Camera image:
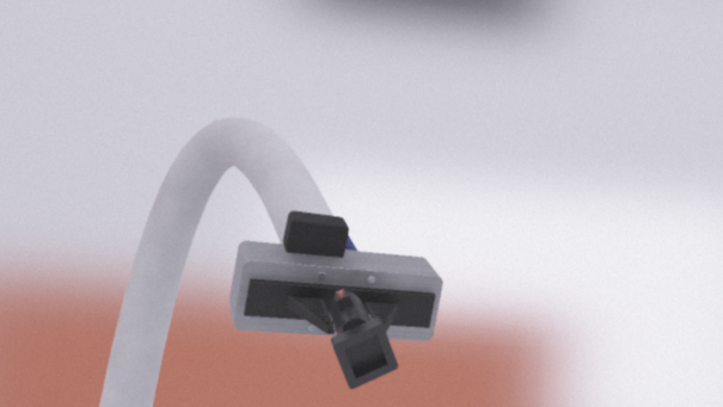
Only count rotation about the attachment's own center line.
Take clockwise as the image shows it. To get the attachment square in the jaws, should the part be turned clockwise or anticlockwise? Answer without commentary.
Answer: Clockwise
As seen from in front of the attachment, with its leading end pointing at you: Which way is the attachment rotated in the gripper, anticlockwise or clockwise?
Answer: Anticlockwise
